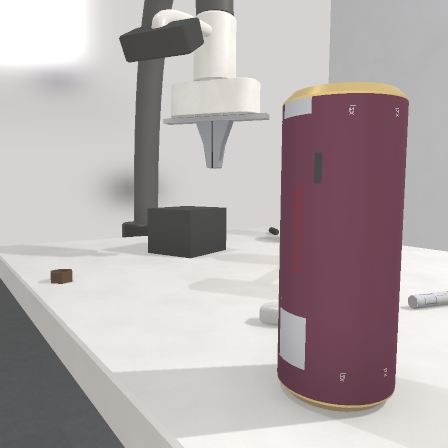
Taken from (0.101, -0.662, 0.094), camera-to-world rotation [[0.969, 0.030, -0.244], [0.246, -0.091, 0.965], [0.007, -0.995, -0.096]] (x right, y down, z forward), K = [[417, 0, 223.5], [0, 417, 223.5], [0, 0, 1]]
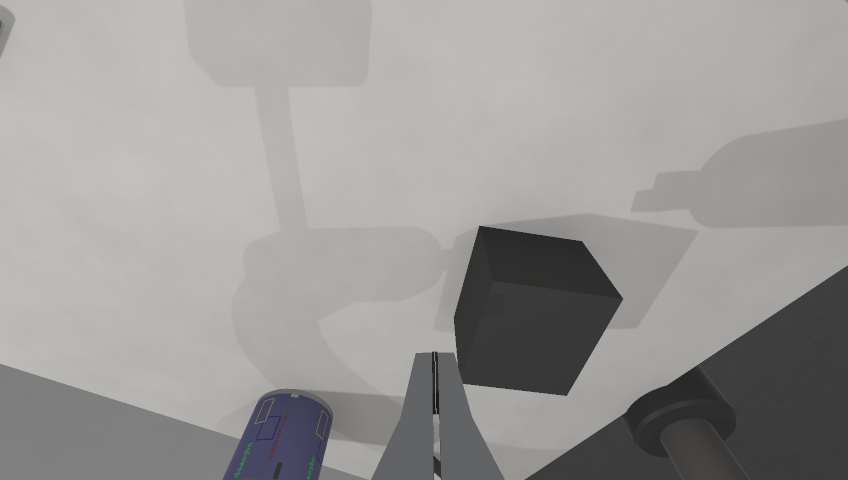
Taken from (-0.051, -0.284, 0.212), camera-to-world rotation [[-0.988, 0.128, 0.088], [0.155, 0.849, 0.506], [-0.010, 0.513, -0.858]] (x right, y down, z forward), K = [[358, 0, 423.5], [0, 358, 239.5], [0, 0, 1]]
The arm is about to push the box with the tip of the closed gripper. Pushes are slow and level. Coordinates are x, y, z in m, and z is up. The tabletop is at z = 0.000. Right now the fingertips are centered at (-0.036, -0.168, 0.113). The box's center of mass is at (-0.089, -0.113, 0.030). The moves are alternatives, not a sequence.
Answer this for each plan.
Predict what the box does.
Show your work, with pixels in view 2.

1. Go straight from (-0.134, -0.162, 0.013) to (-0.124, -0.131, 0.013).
Center of mass: (522, 310)
Path: (588, 226) to (569, 267)
Looking along the push, its line passes 0.028 m left of the center of mass.
Pushing on the left turns it clockwise.
Answer: It slides, and turns clockwise by about 10° (seen from above).

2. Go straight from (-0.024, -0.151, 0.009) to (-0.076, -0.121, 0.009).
Center of mass: (522, 310)
Path: (419, 257) to (496, 283)
The line of the push goes through the center of mass.
That leaves almost no lever to turn it.
Answer: It slides along with almost no turn.

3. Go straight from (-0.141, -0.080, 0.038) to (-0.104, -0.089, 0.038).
Center of mass: (522, 310)
Path: (603, 344) to (548, 342)
Looking along the push, its line passes 0.021 m left of the center of mass.
Pushing on the left turns it clockwise.
Answer: It slides, and turns clockwise by about 15° (seen from above).

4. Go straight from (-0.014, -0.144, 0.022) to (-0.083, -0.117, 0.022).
Center of mass: (522, 310)
Path: (405, 278) to (511, 298)
Looking along the push, its line passes 0.001 m left of the center of mass.
That leaves almost no lever to turn it.
Answer: It slides along with almost no turn.
